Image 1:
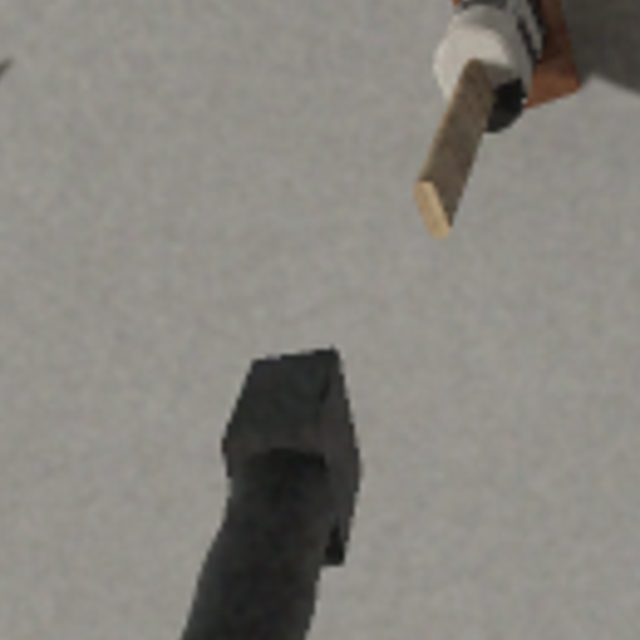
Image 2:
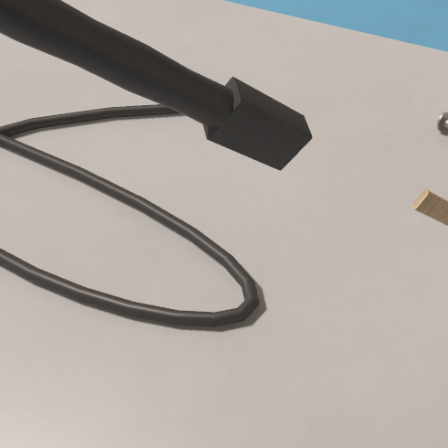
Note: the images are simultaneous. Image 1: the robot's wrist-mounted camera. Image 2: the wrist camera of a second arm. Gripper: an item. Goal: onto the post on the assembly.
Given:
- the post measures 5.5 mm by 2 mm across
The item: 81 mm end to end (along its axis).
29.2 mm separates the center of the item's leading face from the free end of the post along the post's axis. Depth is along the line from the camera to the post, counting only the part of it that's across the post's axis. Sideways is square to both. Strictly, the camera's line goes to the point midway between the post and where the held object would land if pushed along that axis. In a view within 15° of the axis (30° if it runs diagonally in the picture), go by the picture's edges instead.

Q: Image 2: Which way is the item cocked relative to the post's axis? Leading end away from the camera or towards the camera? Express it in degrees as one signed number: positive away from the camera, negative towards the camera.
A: +5.3
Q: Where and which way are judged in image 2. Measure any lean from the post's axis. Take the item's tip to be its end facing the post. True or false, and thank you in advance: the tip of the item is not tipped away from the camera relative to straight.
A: False
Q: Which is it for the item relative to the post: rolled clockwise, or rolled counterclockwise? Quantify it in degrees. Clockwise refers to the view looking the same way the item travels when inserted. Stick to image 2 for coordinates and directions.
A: 11.3° clockwise
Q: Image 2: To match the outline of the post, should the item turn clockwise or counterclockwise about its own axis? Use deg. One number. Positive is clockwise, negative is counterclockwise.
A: -11.3
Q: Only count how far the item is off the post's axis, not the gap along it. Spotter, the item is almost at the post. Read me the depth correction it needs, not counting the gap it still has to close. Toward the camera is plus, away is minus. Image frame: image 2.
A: +9.0 mm
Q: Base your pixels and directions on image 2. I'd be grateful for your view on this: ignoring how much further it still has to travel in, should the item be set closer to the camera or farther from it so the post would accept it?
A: closer
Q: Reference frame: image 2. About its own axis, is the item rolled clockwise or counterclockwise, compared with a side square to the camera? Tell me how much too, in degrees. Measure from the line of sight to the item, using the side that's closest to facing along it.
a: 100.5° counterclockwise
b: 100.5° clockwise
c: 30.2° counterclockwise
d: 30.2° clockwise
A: d
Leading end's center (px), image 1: [307, 416]
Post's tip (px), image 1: [431, 210]
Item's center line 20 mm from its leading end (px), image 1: [276, 524]
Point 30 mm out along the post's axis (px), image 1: [383, 338]
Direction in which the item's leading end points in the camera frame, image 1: [0.09, -0.25, 0.96]
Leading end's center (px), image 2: [292, 143]
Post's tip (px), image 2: [420, 199]
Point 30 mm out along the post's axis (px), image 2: [314, 145]
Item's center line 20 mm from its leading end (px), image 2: [200, 98]
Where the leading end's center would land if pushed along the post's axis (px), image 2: [394, 193]
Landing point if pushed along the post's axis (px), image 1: [364, 283]
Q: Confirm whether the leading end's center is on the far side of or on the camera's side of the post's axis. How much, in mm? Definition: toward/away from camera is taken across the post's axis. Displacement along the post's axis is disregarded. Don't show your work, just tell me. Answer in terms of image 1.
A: 8.6 mm to the far side
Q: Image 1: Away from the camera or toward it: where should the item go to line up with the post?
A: Toward it
